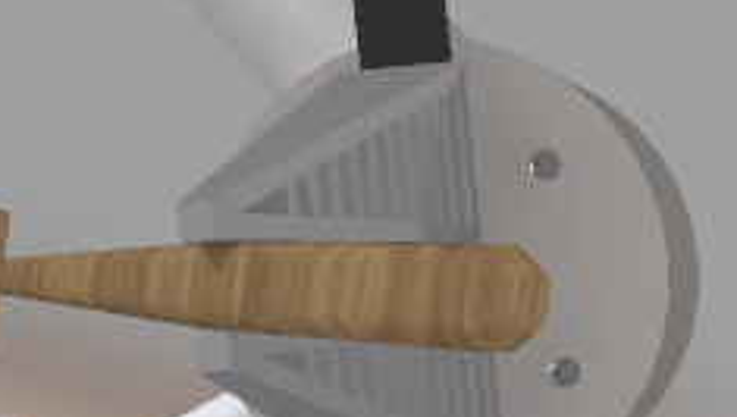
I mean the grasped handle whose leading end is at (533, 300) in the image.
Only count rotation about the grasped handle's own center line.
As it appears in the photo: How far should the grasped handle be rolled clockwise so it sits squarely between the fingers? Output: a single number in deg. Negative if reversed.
-14
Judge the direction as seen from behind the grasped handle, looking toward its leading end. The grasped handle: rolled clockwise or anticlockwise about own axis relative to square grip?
anticlockwise
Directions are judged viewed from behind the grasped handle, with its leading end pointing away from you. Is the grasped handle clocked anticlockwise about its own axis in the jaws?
yes
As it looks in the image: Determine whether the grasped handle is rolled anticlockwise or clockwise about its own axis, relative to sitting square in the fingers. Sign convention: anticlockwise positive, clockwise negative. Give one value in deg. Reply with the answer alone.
-14
